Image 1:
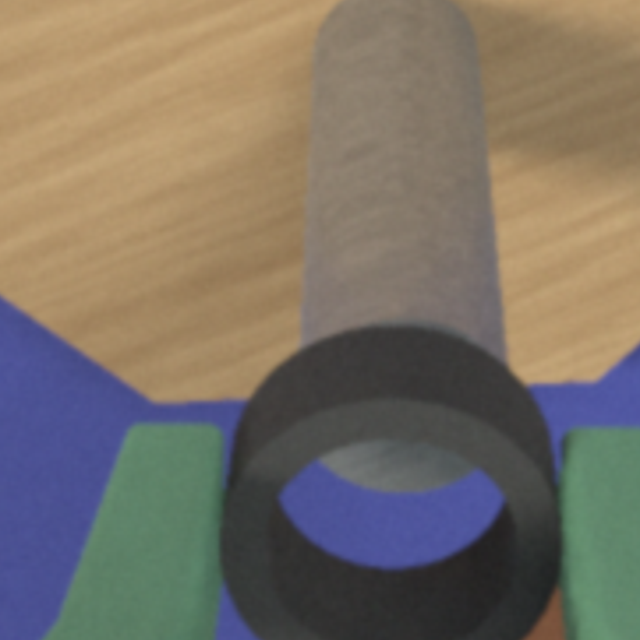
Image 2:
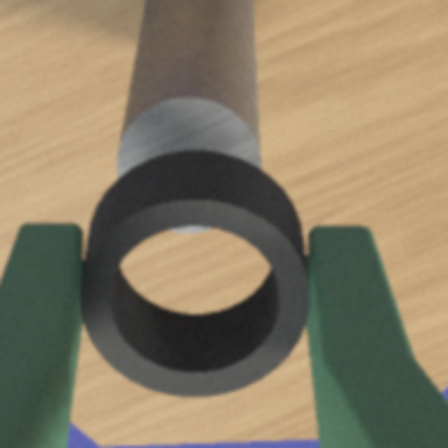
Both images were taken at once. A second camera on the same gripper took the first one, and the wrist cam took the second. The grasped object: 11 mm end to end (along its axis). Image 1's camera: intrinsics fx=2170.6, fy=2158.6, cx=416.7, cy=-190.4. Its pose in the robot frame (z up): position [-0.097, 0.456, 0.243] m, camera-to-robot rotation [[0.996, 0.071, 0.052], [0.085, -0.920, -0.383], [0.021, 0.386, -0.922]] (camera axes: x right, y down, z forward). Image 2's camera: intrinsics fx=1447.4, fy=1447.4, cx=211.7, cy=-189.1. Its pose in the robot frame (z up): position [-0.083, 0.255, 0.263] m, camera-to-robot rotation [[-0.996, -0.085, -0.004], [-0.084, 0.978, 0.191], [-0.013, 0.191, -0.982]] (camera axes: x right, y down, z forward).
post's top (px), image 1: (404, 407)
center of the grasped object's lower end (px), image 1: (392, 465)
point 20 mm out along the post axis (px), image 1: (408, 570)
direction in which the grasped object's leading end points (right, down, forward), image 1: [0.00, -0.29, 0.96]
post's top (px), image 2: (188, 165)
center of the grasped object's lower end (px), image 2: (195, 244)
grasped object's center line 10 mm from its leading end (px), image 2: (195, 295)
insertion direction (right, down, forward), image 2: [0.01, -0.19, 0.98]
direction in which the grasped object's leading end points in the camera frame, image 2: [0.00, -0.29, 0.96]
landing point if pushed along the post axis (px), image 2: (198, 197)
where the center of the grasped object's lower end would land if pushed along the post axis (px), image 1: (390, 367)

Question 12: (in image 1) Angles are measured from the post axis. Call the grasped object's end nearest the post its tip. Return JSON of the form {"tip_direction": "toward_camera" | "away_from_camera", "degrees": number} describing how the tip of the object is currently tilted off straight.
{"tip_direction": "away_from_camera", "degrees": 6}

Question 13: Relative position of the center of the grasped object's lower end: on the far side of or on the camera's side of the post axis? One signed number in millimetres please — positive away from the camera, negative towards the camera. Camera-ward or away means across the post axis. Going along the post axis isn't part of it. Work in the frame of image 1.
-4.3

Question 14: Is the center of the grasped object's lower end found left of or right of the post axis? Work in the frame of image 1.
left

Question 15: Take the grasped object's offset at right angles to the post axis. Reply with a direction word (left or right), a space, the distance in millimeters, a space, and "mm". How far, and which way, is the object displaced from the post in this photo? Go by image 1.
left 1.1 mm

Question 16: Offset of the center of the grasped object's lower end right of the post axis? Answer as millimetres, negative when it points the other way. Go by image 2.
1.4

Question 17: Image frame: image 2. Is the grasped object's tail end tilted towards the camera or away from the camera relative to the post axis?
away
